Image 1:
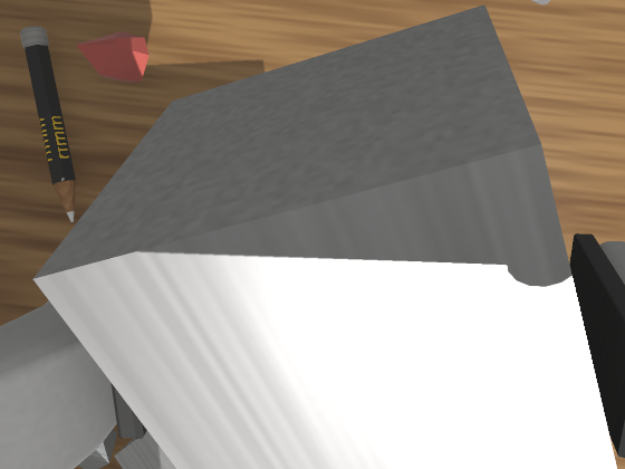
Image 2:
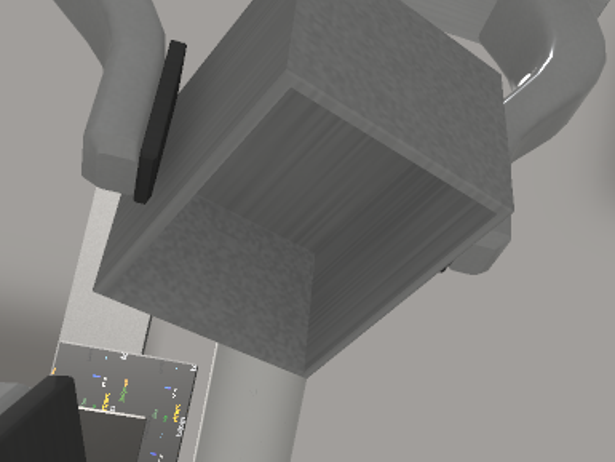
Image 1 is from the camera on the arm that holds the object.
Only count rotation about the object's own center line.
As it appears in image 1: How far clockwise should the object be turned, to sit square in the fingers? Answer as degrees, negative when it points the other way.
20
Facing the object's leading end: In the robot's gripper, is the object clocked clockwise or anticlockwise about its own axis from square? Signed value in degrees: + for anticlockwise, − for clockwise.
-20
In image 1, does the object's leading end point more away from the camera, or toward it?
away
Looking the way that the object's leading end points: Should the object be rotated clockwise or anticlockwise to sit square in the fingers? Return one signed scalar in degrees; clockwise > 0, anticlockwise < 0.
20
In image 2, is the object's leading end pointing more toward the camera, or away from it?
toward
